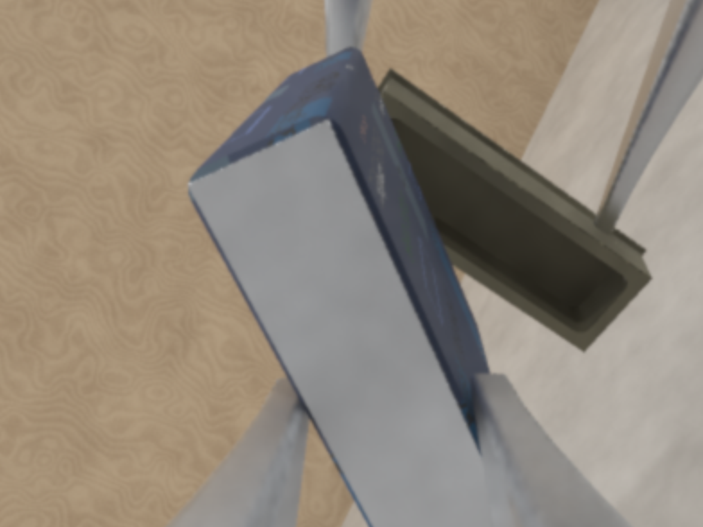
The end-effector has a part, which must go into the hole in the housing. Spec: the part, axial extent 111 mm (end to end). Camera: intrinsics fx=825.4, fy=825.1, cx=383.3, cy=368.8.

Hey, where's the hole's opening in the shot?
(491,231)
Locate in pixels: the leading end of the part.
(387,214)
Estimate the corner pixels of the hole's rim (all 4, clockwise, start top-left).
(389,112), (632,282), (582,336), (345,178)
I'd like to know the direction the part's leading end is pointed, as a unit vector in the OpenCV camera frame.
[0.00, -0.43, 0.90]
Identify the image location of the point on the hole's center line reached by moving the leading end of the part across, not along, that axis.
(492,250)
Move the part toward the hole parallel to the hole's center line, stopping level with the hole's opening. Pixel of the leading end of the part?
(391,197)
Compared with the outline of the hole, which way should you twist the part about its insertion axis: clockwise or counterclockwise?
Twist it counterclockwise.
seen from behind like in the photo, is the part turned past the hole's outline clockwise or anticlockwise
clockwise
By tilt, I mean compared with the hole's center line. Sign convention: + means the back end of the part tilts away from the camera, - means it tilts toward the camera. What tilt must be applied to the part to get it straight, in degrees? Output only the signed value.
+4
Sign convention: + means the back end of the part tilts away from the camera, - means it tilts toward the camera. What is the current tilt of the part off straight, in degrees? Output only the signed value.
-4
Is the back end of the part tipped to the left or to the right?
right
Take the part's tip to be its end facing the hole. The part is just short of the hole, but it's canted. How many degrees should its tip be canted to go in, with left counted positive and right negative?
-5°
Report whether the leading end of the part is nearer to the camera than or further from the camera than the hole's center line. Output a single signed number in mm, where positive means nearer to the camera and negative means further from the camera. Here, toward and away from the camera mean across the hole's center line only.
+8
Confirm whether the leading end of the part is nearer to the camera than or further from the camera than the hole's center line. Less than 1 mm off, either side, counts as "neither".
nearer
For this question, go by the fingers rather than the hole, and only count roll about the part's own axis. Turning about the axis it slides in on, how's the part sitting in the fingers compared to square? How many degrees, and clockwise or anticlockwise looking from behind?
23 degrees anticlockwise
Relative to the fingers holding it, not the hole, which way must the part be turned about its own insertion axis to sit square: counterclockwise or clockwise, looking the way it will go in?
Clockwise
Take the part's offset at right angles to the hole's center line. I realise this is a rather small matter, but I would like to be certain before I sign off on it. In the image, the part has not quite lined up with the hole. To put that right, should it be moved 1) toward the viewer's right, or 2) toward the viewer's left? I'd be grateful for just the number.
1
